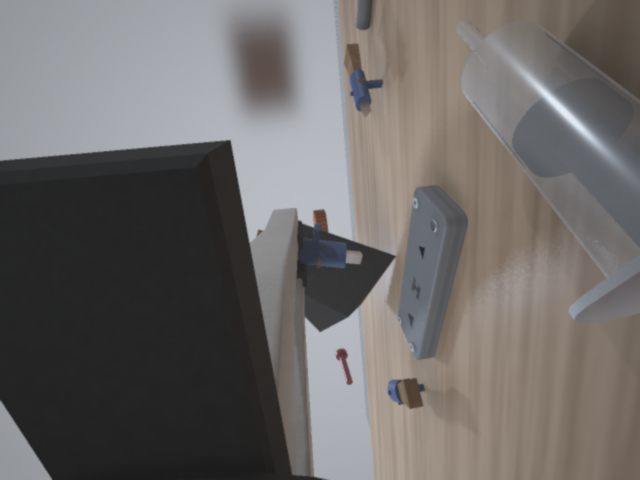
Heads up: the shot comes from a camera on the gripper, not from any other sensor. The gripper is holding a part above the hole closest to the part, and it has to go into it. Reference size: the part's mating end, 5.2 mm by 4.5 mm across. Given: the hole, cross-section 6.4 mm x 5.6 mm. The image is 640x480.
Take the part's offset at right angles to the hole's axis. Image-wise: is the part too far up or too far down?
Too far up
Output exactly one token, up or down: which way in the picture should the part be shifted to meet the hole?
down
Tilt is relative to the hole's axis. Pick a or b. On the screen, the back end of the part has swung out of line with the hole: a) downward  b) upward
b
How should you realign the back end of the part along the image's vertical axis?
Tilt it down
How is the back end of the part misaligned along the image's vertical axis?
Tilted up
